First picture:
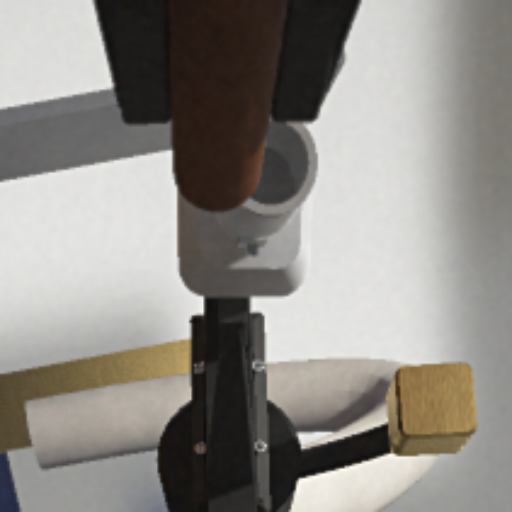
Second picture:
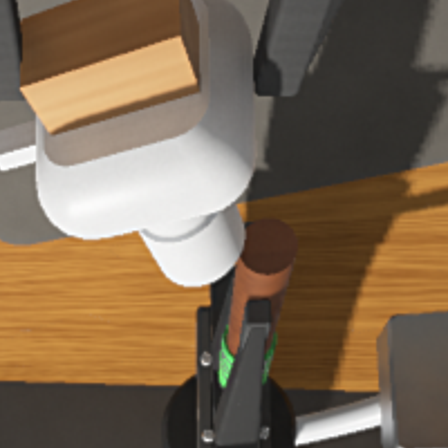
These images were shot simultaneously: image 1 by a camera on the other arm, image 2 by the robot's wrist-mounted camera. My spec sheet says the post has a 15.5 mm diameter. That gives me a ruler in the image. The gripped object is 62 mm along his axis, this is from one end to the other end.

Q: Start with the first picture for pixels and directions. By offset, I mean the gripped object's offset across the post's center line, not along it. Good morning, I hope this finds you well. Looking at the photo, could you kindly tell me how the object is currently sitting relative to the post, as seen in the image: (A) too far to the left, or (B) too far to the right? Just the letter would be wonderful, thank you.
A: B
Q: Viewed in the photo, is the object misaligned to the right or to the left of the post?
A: Right
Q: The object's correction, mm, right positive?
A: -10.2 mm
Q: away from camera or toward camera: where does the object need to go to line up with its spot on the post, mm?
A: toward camera, 19.9 mm
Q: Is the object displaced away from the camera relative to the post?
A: Yes
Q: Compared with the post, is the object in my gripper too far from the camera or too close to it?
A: It's too far from the camera.
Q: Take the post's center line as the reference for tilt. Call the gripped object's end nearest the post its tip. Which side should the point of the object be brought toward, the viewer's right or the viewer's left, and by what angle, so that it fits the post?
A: The viewer's left, 6°
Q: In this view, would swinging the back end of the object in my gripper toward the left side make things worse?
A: Yes
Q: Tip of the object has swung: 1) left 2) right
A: 2
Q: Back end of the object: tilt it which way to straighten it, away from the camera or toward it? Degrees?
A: Toward the camera, 15°
